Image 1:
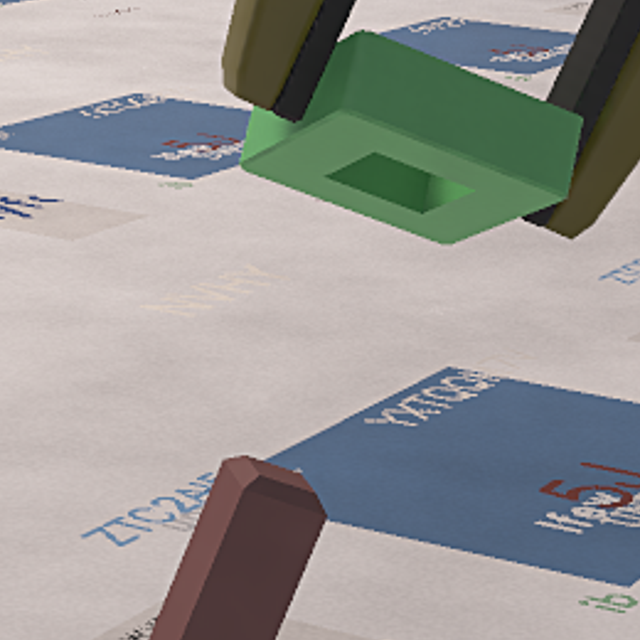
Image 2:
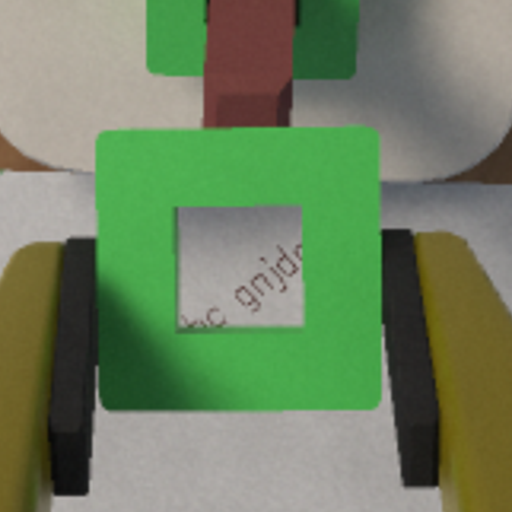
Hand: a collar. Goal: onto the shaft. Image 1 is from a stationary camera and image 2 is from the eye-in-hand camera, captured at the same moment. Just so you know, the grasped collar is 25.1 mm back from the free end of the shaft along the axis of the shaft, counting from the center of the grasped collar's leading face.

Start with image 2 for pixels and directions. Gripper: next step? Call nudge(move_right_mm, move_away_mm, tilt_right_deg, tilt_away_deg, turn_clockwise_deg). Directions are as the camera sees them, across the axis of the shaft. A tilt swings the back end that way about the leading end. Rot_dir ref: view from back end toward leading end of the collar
nudge(-0.1, 0.8, 1, 27, 2)
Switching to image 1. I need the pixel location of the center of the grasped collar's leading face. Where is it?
(399, 183)
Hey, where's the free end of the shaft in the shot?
(280, 474)
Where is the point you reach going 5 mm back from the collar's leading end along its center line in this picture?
(412, 125)
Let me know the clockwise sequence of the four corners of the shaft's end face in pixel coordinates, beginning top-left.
(245, 455), (300, 473), (316, 493), (259, 474)
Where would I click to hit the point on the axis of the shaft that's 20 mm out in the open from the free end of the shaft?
(376, 245)
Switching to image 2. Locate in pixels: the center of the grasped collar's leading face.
(240, 264)
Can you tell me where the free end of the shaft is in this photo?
(246, 120)
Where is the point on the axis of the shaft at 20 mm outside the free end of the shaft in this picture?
(241, 240)
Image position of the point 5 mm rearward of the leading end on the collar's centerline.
(239, 268)
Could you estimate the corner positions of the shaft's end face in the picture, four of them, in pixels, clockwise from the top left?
(217, 93), (277, 94), (276, 148), (216, 146)
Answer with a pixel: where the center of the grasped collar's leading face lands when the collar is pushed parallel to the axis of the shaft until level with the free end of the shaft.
(247, 111)
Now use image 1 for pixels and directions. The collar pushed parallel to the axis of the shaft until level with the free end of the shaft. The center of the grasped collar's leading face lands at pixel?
(278, 470)
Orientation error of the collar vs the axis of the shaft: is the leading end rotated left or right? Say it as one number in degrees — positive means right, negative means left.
10
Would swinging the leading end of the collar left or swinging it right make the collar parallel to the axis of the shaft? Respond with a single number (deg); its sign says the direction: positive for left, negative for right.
10
